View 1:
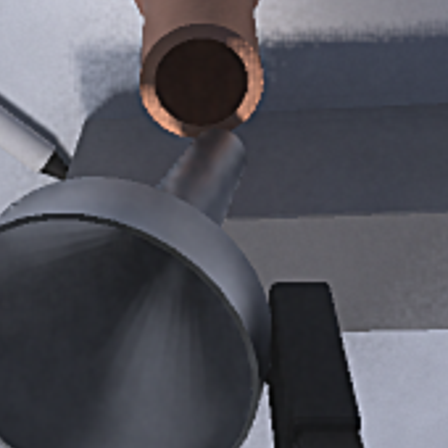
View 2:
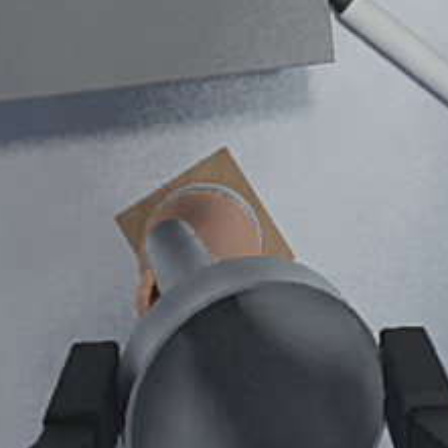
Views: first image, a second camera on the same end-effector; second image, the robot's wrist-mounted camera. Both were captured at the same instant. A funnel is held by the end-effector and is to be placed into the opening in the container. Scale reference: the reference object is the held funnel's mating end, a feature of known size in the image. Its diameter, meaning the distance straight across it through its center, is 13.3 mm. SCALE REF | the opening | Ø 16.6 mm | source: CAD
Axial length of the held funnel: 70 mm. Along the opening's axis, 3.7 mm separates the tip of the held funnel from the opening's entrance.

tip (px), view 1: [218, 157]
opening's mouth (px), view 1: [201, 83]
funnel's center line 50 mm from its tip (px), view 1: [140, 288]
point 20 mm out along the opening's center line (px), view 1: [203, 146]
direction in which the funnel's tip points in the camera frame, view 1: [0.24, -0.56, 0.79]
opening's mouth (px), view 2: [188, 302]
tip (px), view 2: [170, 244]
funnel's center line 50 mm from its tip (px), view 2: [228, 353]
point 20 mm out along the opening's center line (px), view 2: [183, 325]
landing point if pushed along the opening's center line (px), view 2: [172, 241]
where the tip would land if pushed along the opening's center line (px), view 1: [217, 145]

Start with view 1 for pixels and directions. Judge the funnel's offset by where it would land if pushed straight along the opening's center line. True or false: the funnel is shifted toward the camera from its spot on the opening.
False

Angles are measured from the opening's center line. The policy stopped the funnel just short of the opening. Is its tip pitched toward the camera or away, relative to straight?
Its tip is pitched away from the camera.

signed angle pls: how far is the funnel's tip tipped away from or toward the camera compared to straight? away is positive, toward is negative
+13°

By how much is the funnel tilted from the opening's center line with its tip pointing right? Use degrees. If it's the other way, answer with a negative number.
+14

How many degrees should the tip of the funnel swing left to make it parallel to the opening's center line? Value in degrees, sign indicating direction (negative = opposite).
+14

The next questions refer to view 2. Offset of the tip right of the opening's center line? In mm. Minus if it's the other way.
-3.7

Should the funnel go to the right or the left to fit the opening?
It should go to the right.
